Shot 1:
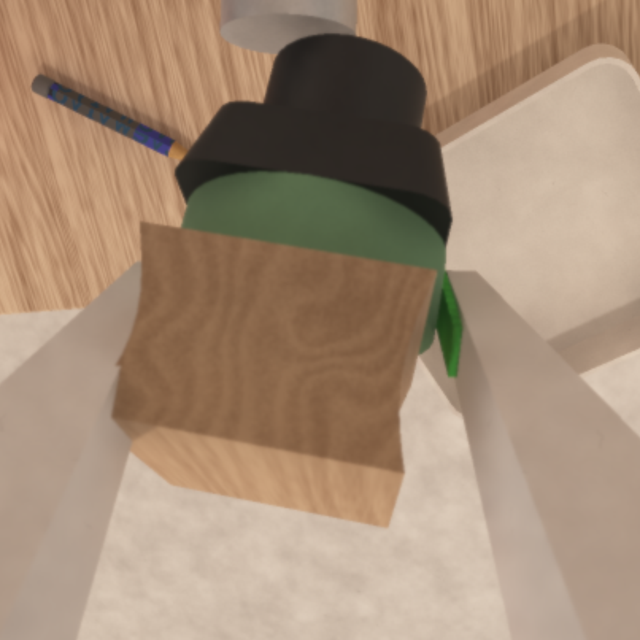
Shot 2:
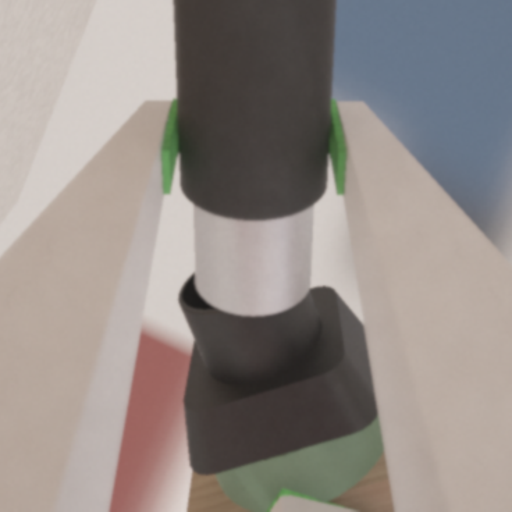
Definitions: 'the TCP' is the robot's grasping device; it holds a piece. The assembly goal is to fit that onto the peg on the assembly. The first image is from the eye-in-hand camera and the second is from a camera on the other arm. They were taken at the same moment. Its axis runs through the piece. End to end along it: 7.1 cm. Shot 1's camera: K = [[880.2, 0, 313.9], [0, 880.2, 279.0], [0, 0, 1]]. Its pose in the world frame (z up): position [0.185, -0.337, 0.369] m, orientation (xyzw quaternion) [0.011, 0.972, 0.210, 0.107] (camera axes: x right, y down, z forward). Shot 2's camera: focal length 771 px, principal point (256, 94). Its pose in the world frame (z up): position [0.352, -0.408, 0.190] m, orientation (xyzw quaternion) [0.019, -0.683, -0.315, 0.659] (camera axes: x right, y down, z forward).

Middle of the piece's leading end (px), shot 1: (349, 83)
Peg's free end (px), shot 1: (288, 36)
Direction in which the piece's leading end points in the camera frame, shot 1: [0.20, -0.91, 0.36]
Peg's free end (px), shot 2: (253, 277)
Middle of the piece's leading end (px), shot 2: (235, 274)
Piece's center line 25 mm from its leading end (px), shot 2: (274, 368)
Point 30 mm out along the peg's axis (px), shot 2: (252, 390)
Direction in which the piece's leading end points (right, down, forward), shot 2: [-0.34, -0.91, -0.24]
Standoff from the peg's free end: 7.1 mm
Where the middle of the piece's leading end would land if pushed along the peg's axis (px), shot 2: (235, 247)
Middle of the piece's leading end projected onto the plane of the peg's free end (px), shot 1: (350, 42)

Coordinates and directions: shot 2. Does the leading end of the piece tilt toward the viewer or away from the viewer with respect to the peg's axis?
Away

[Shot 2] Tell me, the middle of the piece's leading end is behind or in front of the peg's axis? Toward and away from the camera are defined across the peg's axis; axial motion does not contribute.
Behind

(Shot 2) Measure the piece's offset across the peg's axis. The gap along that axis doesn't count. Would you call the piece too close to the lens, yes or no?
No

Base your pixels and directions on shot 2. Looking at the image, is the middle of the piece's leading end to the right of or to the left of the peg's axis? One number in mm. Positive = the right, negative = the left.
-3.7

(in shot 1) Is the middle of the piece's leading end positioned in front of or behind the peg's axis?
Behind

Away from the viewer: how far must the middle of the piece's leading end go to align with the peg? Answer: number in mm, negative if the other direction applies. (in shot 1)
-2.9

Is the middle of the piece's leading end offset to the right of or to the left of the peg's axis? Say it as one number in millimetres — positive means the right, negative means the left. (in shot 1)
10.9

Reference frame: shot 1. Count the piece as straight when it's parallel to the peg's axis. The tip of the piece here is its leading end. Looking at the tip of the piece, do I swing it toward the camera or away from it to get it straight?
Toward
